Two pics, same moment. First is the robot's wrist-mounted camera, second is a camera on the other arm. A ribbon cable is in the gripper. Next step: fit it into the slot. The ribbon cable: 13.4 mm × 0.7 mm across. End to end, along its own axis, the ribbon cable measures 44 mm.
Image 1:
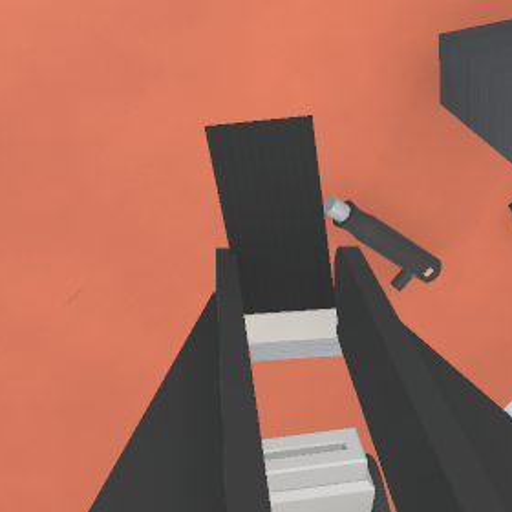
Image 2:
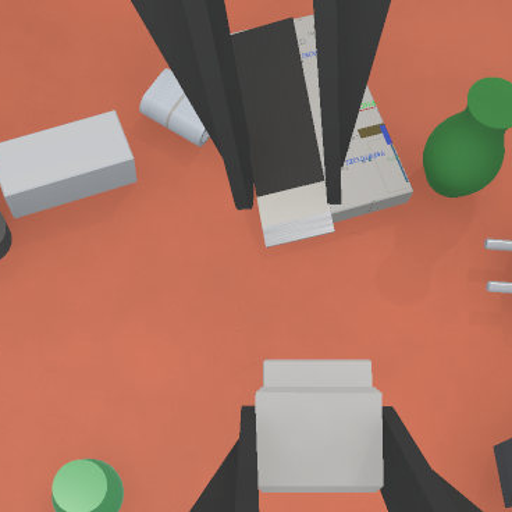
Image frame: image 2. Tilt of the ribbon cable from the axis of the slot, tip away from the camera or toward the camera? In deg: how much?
0°
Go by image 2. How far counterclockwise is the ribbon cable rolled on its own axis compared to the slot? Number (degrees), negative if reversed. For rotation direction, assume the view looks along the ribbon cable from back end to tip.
-13
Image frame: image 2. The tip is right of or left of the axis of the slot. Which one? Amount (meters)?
Left, 0.0028 m
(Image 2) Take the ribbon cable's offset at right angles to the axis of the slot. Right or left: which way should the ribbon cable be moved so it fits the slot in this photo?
right
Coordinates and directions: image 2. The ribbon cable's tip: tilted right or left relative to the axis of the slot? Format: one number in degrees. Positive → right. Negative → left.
10
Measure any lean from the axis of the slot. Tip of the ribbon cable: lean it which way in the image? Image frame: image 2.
Left
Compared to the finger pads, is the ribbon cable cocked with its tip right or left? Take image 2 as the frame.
Right
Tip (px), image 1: [296, 356]
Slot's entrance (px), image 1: [303, 450]
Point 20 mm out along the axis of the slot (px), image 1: [313, 367]
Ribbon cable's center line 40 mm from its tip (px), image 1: [261, 145]
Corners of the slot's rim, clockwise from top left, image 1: [261, 452], [343, 441], [346, 447], [263, 458]
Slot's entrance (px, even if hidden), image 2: [315, 361]
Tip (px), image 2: [300, 239]
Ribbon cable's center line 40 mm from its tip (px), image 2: [263, 44]
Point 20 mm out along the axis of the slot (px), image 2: [315, 256]
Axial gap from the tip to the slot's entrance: 0.0233 m
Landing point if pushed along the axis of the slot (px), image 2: [300, 361]
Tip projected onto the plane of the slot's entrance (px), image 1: [287, 453]
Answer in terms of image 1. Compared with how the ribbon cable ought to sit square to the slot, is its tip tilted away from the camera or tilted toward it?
Away from the camera
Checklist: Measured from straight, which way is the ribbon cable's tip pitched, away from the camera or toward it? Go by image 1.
The tip is pitched 2° away from the camera.
